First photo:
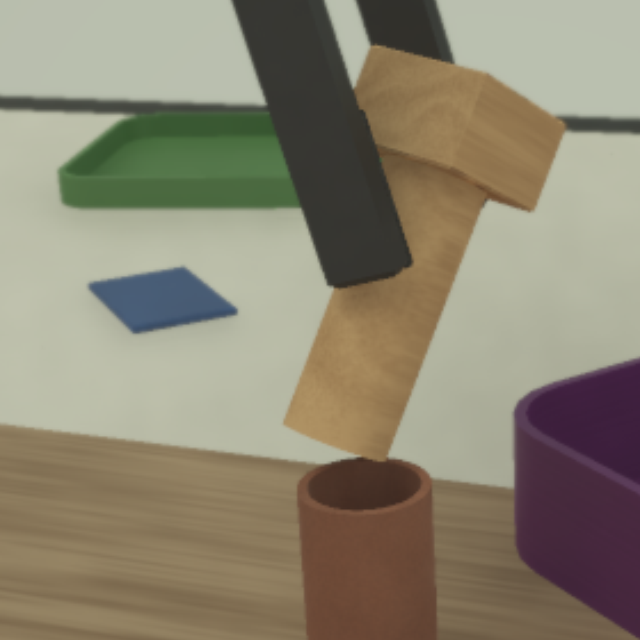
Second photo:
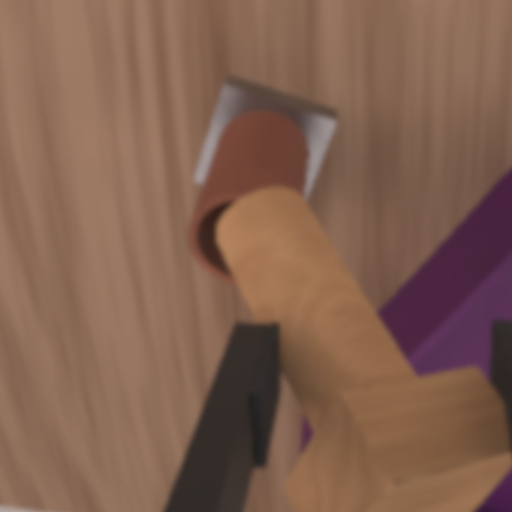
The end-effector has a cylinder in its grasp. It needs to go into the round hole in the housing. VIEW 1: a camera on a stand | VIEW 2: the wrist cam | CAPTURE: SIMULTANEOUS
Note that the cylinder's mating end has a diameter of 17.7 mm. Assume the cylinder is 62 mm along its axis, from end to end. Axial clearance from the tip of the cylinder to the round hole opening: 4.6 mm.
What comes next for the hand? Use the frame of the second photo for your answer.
Swing the cylinder's rear end 28.9 degrees left and 9.2 degrees towards the camera, pivoting on its tip. Move the cylinder 2.8 mm left and 7.8 mm away from the camera. Then push it straight in.
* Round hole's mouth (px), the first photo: (364, 484)
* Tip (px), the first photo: (334, 442)
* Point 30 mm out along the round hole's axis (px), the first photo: (354, 306)
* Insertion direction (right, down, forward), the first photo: [0.02, 0.93, 0.36]
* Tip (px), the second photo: (262, 223)
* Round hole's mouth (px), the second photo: (243, 241)
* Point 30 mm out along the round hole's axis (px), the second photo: (221, 341)
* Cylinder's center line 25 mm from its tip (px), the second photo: (319, 325)
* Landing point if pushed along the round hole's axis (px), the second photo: (264, 210)
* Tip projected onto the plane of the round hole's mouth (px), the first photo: (335, 468)
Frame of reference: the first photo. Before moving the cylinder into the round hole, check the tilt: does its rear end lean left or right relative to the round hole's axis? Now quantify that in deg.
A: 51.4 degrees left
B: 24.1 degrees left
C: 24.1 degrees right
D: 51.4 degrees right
C
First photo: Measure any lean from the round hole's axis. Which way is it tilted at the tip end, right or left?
left
